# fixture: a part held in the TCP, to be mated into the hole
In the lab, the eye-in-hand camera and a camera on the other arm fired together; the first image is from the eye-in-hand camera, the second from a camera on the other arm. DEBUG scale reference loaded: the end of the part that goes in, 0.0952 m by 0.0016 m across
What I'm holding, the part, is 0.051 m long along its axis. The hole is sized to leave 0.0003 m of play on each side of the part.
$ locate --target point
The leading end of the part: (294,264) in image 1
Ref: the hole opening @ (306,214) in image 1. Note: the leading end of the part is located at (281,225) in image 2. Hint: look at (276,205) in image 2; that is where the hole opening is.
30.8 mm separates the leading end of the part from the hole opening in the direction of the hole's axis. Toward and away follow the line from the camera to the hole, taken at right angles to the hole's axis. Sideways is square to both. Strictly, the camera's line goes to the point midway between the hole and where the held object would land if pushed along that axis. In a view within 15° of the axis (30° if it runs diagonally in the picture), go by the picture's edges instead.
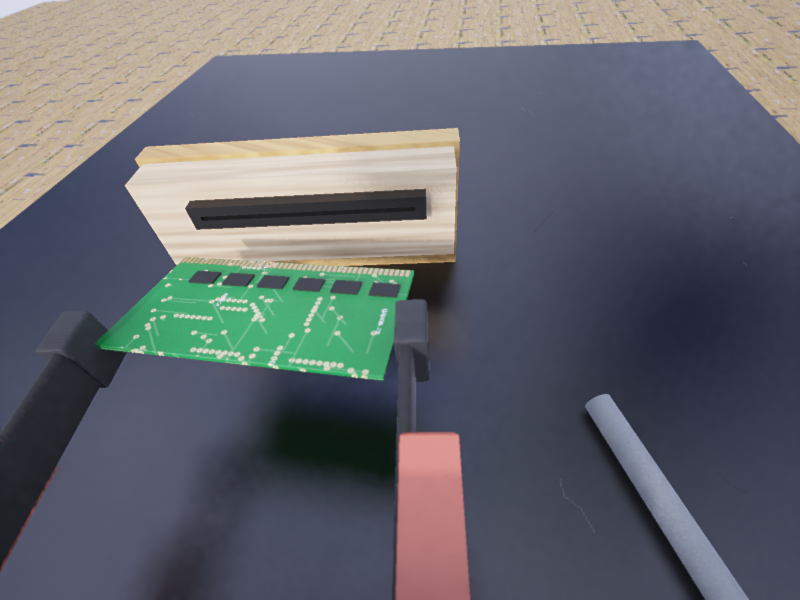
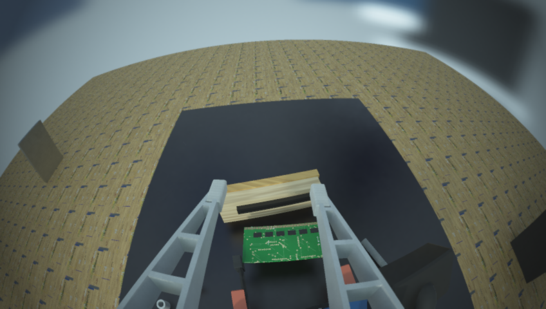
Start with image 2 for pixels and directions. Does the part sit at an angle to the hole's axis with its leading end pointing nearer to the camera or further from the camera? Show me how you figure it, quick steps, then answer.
If it were straight, the part would be seen about 63° from end-on
It's seen about 54° from end-on
Its rear end leans 63 - 54 = 9° nearer to the camera, so its leading end points further from the camera
=> Further
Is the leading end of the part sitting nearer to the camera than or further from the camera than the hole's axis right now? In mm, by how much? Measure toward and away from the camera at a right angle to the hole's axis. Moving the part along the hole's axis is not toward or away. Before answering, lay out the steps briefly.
Image 2: leading end at (281,225), hole at (276,205)
Image 1: leading end at (294,264), hole at (306,214)
Let g be the gap along the axis, d the offset away from image 2's camera, and s the offset to the right in image 2
s ≈ 0.2 mm
In image 2 it looks 26.8 mm out along the axis: 0.84 g + 0.54 d = 26.8
In image 1 it looks 1.1 mm across the axis (right is positive): 0.55 d + 0.84 s = 1.1
Solving: g = 30.8 mm, d = 1.7 mm
=> Further, 1.7 mm
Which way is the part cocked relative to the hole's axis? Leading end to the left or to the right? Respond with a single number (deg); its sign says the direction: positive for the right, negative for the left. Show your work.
Leading end at (281,225)
50 mm back along its center line: (284,260)
If it were straight, that would be at (291,261)
The difference has a component of 6.0 px to the left
At about 0.88 px/mm, that's 6.0 / 0.88 = 6.8 mm
Its rear end leans asin(6.8 / 50) = 8° that way, so its leading end points to the right
=> +8
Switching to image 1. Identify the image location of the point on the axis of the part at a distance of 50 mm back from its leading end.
(230,358)
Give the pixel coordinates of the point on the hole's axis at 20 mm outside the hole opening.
(297,243)
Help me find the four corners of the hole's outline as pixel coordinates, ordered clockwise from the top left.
(203,216), (410,207), (411,211), (206,220)
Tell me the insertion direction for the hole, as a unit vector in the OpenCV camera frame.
[0.03, -0.74, 0.67]
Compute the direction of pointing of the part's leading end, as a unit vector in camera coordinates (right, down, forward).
[0.19, -0.63, 0.75]
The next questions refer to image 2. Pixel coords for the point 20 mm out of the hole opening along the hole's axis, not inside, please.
(279,217)
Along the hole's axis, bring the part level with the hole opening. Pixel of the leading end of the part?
(276,206)
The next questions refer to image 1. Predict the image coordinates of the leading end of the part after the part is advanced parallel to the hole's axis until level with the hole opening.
(307,216)
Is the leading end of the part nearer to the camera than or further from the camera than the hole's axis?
Further
